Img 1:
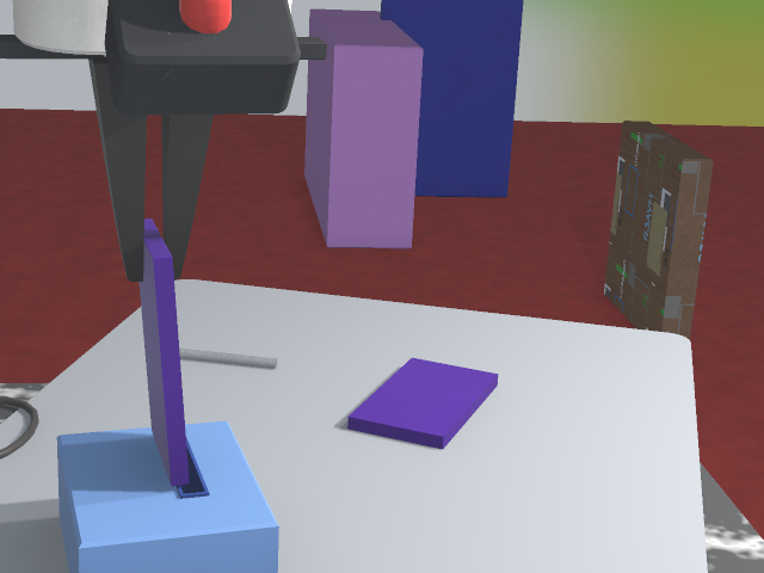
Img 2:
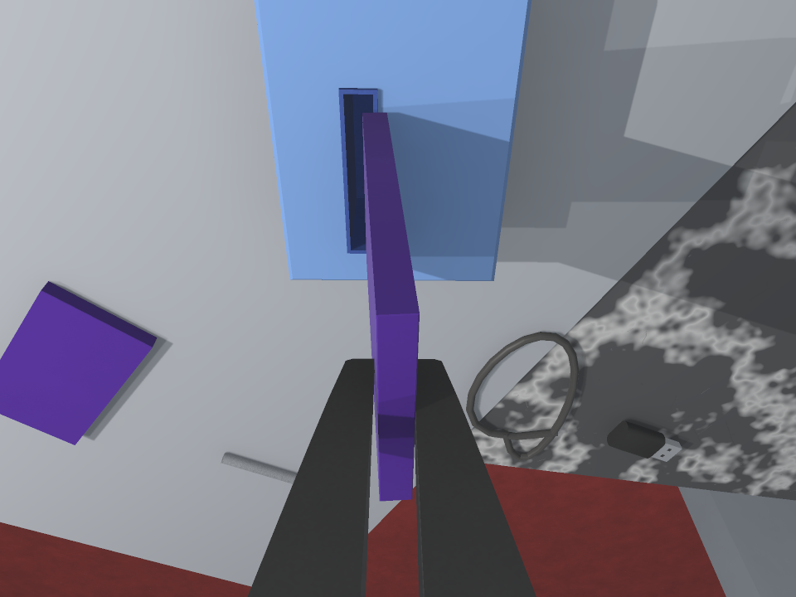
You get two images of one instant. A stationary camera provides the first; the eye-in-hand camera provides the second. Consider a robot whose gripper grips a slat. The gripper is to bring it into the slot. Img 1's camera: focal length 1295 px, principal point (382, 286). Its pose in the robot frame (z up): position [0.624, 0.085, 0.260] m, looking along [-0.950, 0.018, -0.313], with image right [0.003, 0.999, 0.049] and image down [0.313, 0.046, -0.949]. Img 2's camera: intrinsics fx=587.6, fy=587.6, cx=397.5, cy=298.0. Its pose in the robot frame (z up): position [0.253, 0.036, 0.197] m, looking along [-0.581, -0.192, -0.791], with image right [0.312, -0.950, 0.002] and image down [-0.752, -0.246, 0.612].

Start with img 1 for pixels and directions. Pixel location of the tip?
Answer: (169, 456)
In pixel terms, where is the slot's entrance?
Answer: (182, 463)
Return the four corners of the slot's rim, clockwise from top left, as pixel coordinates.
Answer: (162, 436), (182, 434), (205, 491), (183, 493)
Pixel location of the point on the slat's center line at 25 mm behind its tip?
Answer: (165, 396)
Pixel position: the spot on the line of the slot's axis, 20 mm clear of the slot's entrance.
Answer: (182, 414)
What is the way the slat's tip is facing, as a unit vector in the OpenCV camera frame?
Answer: [0.02, 0.94, 0.34]
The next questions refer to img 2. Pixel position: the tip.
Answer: (375, 193)
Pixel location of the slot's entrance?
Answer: (360, 179)
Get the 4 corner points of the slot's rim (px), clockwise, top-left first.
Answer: (343, 94), (373, 94), (375, 250), (350, 250)
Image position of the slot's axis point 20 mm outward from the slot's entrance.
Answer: (357, 213)
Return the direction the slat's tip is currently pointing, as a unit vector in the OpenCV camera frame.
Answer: [-0.07, -0.61, 0.79]
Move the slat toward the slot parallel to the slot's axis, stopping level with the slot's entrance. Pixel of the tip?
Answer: (376, 190)
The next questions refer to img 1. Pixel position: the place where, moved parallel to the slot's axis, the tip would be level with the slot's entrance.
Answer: (169, 459)
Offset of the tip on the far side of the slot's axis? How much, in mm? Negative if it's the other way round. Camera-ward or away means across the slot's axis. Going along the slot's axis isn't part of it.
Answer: 3.0
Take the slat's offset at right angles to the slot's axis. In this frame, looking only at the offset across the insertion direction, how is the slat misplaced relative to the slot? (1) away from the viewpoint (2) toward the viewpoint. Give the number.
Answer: 1
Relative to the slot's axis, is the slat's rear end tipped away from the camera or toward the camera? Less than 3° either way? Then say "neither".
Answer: neither
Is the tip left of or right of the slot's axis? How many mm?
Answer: left, 4.9 mm
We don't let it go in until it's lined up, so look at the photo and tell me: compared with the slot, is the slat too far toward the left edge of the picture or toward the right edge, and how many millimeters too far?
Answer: Toward the left edge, 4.9 mm
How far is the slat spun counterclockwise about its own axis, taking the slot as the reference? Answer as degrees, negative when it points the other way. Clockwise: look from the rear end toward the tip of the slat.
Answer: 0
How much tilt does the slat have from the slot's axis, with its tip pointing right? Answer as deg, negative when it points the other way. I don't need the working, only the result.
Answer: 4
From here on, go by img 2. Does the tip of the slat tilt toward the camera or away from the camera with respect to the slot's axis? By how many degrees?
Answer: away, 1°
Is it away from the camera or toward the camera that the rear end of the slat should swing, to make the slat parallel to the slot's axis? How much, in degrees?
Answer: away, 1°
